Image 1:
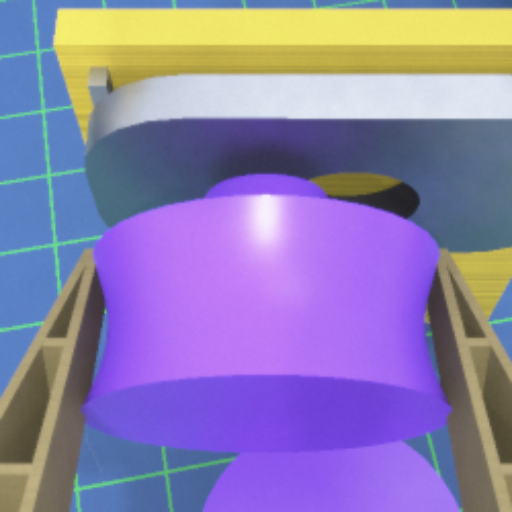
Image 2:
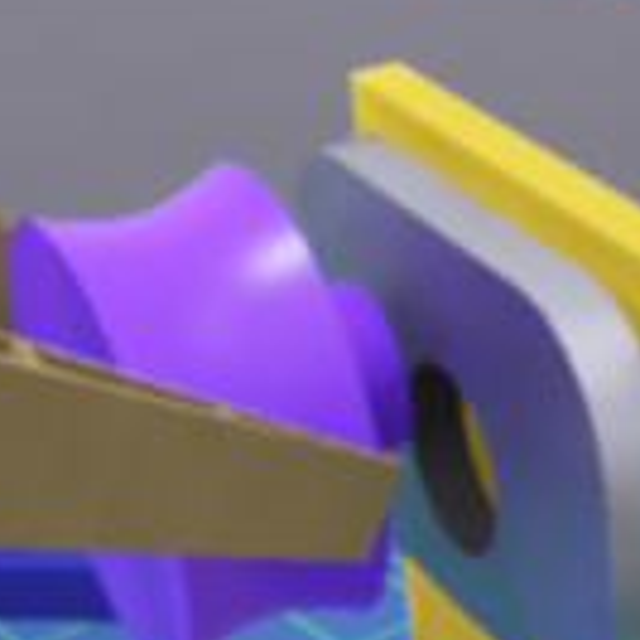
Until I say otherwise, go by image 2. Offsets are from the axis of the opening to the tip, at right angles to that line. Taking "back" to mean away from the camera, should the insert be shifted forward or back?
forward
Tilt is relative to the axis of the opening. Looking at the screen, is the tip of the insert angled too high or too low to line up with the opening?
Too high
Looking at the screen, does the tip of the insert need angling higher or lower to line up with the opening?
Lower
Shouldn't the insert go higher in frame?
No
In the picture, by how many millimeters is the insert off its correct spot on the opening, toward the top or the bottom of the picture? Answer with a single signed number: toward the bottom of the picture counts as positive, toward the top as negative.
-13.5 mm
